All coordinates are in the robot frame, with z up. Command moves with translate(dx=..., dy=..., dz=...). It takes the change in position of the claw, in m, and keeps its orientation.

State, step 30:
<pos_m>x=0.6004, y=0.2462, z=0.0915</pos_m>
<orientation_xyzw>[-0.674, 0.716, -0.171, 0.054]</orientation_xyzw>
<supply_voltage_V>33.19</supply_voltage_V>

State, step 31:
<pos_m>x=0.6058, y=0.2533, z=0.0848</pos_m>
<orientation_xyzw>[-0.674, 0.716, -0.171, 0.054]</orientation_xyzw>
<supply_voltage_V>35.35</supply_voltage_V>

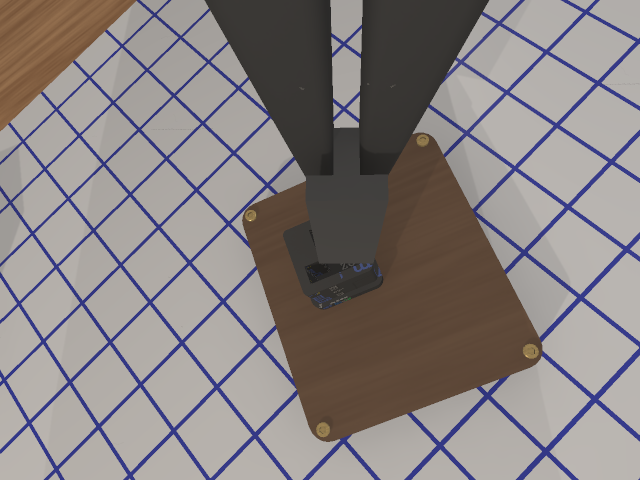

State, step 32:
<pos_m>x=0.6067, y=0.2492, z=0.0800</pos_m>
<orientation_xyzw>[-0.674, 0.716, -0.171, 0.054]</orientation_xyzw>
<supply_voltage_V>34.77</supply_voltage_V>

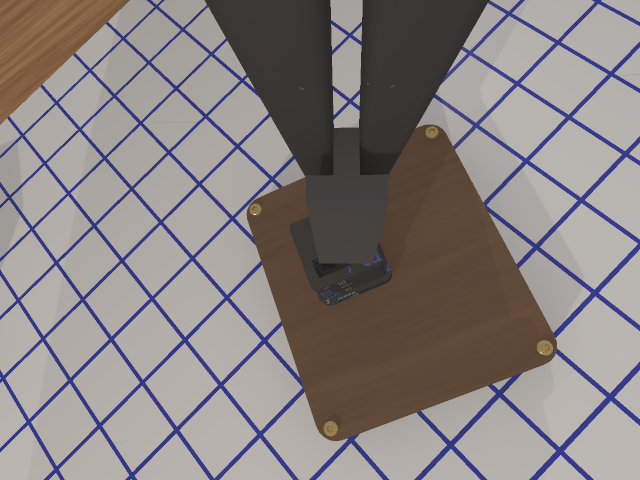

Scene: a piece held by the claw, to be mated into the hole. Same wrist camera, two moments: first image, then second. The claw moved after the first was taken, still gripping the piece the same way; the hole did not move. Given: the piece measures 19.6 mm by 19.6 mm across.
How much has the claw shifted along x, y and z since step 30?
x=0.0063, y=0.0030, z=-0.0115
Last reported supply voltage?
34.77 V
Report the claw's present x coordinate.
0.6067 m
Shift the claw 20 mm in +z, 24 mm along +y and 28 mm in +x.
translate(dx=0.0280, dy=0.0240, dz=0.0200)
